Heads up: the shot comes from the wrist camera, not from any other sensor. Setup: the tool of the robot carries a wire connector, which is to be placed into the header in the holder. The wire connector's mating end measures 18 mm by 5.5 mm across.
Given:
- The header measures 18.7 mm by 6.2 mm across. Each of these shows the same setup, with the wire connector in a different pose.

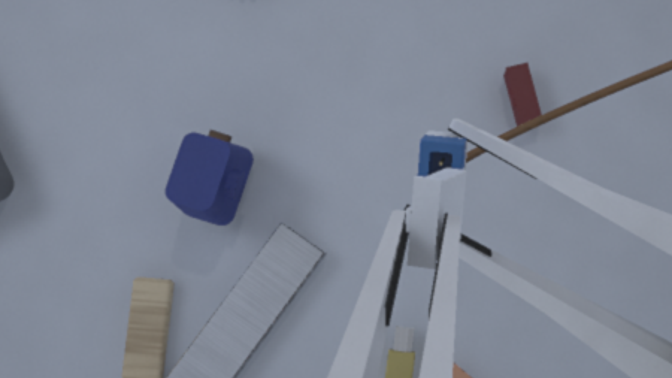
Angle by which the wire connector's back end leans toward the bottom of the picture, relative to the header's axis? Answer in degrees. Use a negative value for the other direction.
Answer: -3

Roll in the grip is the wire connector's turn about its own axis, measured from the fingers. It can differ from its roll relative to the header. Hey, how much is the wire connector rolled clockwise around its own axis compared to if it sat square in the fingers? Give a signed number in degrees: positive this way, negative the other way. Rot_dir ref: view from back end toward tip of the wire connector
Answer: 0
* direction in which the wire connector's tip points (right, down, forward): [0.20, -0.18, 0.96]

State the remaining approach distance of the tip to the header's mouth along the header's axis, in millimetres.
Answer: Hard to tell when looking along the axis: roughly 10 to 31 mm. A look from the side would settle it.

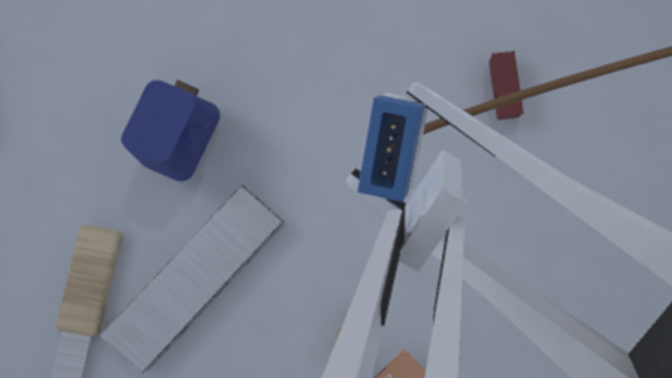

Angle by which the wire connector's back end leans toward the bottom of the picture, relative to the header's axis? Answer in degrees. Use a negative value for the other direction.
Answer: 12

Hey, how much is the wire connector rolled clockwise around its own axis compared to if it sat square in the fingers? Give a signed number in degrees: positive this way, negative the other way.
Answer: 28
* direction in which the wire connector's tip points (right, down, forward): [-0.03, -0.43, 0.90]

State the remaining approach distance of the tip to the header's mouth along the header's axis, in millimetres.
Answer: Hard to tell when looking along the axis: roughly 0 to 18 mm. A look from the side would settle it.

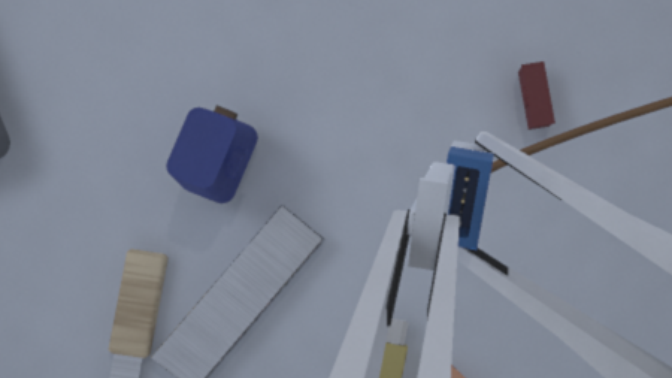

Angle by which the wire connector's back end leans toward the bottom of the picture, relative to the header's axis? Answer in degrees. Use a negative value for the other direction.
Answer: 0

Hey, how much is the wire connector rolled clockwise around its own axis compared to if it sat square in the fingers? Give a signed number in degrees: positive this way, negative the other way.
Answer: 4
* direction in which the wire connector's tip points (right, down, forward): [0.05, -0.26, 0.97]

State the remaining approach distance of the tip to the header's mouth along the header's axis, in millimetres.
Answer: Hard to tell when looking along the axis: roughly 3 to 23 mm. A look from the side would settle it.
